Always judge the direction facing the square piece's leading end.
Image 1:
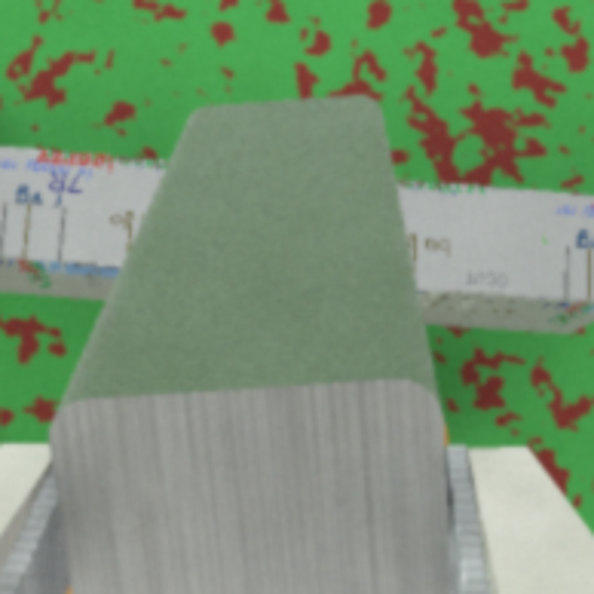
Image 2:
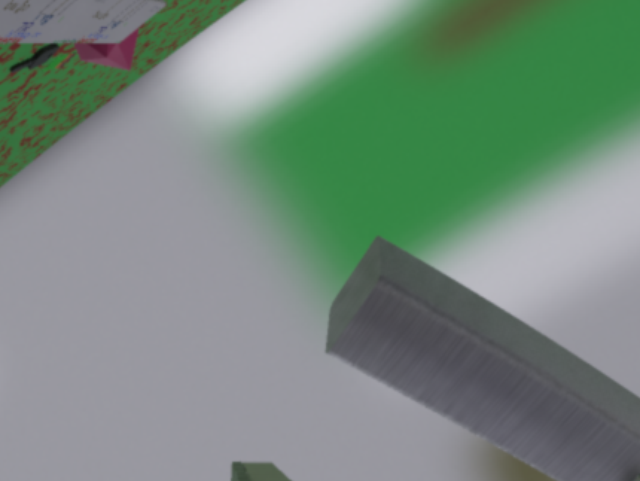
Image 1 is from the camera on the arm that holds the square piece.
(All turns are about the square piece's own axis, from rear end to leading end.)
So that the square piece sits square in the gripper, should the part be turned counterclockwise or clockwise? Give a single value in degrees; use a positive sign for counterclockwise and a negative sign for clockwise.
4
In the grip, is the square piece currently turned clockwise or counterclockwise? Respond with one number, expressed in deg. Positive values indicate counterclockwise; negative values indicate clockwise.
-4
